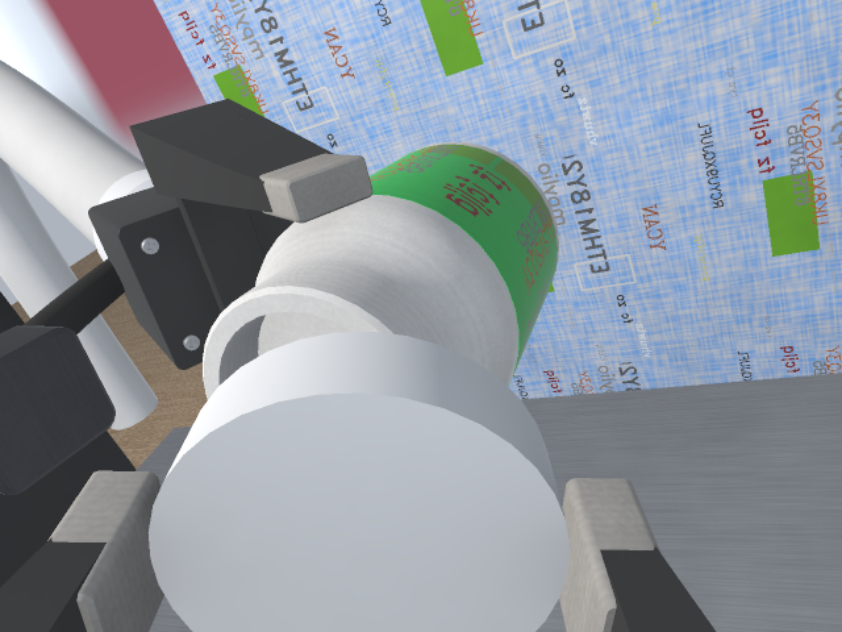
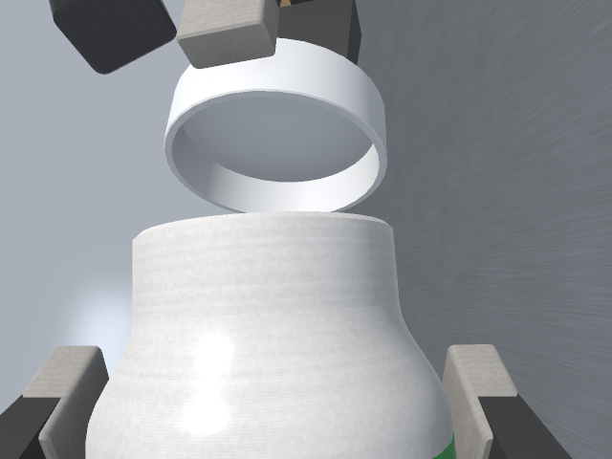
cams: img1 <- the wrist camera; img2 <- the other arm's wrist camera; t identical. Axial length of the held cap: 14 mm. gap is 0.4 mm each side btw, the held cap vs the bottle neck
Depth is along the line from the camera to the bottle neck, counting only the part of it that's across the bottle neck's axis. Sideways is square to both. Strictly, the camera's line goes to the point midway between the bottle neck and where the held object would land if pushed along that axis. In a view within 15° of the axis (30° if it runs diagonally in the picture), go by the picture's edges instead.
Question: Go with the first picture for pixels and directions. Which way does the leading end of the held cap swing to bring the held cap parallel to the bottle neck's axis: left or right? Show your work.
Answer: Leading end at (368, 488)
10 mm back along its center line: (363, 542)
If it were straight, that would be at (338, 538)
The difference has a component of 22.2 px right
At about 7.71 px/mm, that's 22.2 / 7.71 = 2.9 mm
Its rear end leans asin(2.9 / 10) = 17° that way, so its leading end points left
Final answer: right
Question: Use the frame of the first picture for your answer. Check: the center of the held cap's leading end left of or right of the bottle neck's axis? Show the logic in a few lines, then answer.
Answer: Leading end at (368, 488), bottle neck at (312, 410)
Gap along the axis ≈ 18.5 mm
Pushed straight on, it lands at (412, 417)
Its miss has a component of 84.4 px right
Scale that way ≈ 5.76 px/mm
Offset = 84.4 / 5.76 = 14.7 mm
Final answer: right
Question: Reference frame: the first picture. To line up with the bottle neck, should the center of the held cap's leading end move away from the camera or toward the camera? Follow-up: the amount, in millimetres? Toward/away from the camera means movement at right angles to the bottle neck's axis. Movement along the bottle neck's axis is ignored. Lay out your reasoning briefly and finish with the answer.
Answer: The first picture: leading end at (368, 488), bottle neck at (312, 410)
The second picture: leading end at (276, 168), bottle neck at (266, 235)
Let g be the gap along the axis, d the offset away from the first picture's camera, and s the offset to the right in the first picture
s ≈ 14.6 mm
In the first picture it looks 3.1 mm out along the axis: 0.7 g + 0.71 d - 0.06 s = 3.1
In the second picture it looks 15.6 mm out along the axis: 0.99 g + 0.11 d - 0.09 s = 15.6
Solving: g = 18.5 mm, d = -12.6 mm
Final answer: away, 12.6 mm
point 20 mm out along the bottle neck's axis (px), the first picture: (250, 481)
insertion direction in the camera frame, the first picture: [0.33, -0.41, 0.85]
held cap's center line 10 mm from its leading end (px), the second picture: (279, 134)
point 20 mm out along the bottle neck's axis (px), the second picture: (261, 134)
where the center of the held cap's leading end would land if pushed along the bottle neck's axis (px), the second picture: (280, 246)
